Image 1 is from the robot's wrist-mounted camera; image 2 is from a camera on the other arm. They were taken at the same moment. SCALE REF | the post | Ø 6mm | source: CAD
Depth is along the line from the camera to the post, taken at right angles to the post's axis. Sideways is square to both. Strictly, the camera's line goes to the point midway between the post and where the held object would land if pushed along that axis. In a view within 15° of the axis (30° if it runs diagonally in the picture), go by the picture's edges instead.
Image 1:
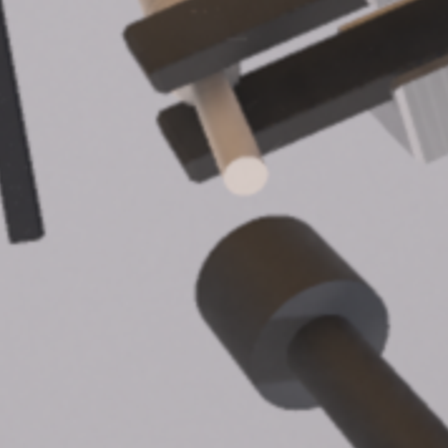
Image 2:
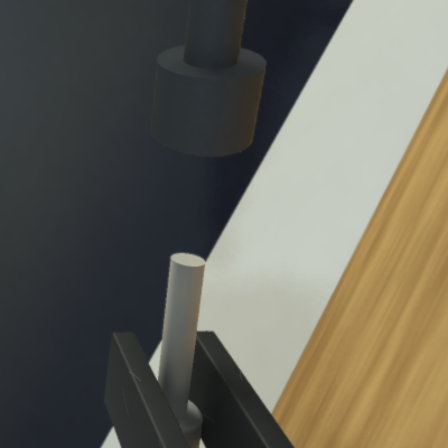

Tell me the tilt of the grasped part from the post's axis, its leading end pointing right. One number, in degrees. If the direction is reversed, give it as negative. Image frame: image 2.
-1
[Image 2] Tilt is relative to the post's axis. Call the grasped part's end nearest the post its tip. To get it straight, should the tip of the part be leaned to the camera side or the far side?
Lean it 16° to the camera side.
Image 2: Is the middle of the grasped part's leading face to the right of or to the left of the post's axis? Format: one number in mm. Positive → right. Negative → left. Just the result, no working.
-0.4
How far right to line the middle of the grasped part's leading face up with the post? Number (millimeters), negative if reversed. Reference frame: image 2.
+0.4
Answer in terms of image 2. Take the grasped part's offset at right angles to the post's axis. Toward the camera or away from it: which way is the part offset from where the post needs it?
Away
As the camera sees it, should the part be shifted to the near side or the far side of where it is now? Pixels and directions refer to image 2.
the near side
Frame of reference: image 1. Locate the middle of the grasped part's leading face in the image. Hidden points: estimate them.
[259, 275]
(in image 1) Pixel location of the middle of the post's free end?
[245, 176]
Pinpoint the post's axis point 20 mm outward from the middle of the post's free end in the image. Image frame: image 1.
[279, 257]
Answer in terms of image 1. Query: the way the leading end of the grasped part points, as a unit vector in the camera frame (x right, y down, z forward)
[-0.30, -0.39, 0.87]
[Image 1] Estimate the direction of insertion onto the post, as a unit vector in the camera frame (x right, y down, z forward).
[-0.03, -0.41, 0.91]
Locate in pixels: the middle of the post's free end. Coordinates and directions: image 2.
[188, 259]
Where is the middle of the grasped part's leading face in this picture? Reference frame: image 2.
[200, 135]
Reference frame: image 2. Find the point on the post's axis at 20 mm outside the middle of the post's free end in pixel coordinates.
[199, 157]
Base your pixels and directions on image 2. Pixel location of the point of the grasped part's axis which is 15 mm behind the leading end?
[210, 57]
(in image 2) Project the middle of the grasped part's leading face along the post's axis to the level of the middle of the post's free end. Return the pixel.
[186, 253]
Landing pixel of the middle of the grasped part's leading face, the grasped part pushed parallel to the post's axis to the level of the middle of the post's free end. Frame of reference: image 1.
[222, 177]
